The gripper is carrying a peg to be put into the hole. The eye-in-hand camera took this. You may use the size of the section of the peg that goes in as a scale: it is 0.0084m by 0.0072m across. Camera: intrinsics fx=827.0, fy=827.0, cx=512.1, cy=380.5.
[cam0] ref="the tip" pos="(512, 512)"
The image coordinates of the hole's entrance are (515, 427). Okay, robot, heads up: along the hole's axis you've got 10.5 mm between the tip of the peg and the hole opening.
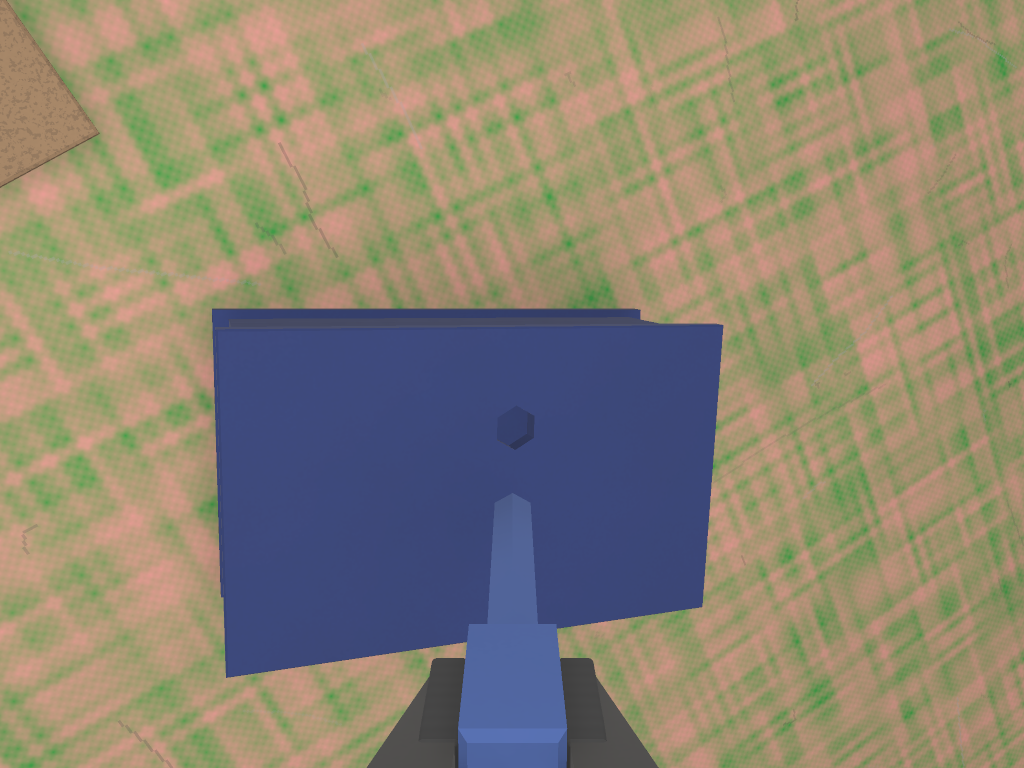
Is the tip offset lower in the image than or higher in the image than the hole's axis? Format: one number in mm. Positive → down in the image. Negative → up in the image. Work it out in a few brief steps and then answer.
Tip at (512, 512), hole at (515, 427)
Gap along the axis ≈ 10.5 mm
Pushed straight in, it lands at (495, 497)
Its miss has a component of 67.0 px down in the image
Scale that way ≈ 4.53 px/mm
Offset = 67.0 / 4.53 = 14.8 mm
So: 14.8
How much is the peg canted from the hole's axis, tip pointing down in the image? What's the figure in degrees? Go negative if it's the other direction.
-1
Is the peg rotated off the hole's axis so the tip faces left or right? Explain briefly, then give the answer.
Tip at (512, 512)
50 mm back along its center line: (512, 639)
If it were straight, that would be at (632, 620)
The difference has a component of 112.3 px left
At about 6.4 px/mm, that's 112.3 / 6.4 = 17.5 mm
Its rear end leans asin(17.5 / 50) = 20° that way, so its tip points right
So: Right
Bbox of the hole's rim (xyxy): [496, 406, 534, 448]
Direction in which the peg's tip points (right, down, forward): [0.00, -0.21, 0.98]
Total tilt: 21°
